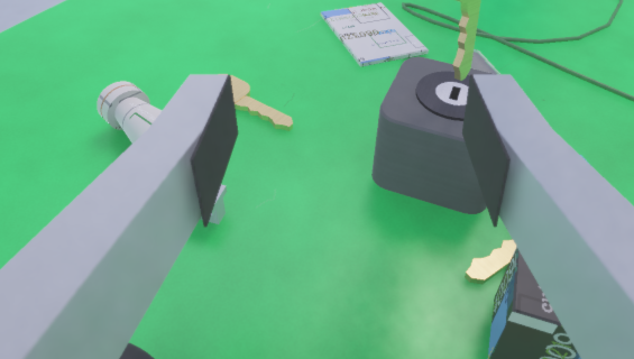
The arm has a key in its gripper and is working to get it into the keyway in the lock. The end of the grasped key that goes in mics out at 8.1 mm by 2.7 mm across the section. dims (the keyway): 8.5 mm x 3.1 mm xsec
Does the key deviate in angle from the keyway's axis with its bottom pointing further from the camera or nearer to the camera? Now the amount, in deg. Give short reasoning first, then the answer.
Bottom at (459,78)
20 mm back along its center line: (467,23)
If it were straight, that would be at (471,27)
The difference has a component of 3.2 px further from the camera
At about 1.46 px/mm, that's 3.2 / 1.46 = 2.2 mm
Its rear end leans asin(2.2 / 20) = 6° that way, so its bottom points nearer to the camera
=> 6° nearer
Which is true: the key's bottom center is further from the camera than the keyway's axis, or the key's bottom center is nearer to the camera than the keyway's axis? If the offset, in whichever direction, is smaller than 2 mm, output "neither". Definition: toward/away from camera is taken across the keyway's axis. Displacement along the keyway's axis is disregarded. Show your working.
Bottom at (459,78), keyway at (455,93)
Gap along the axis ≈ 9.1 mm
Pushed straight in, it lands at (454,99)
Its miss has a component of 5.9 px nearer to the camera
Scale that way ≈ 1.61 px/mm
Offset = 5.9 / 1.61 = 3.7 mm
=> Nearer
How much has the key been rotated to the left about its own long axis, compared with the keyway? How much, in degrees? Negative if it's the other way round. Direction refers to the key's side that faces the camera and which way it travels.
27
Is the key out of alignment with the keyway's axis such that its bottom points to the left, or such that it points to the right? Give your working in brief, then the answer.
Bottom at (459,78)
20 mm back along its center line: (467,23)
If it were straight, that would be at (471,27)
The difference has a component of 5.5 px to the left
At about 3.15 px/mm, that's 5.5 / 3.15 = 1.7 mm
Its rear end leans asin(1.7 / 20) = 5° that way, so its bottom points to the right
=> Right
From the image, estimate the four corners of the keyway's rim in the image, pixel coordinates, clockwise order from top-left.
(452,86), (461,88), (457,100), (448,98)
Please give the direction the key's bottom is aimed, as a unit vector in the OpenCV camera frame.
[-0.01, 0.85, 0.53]
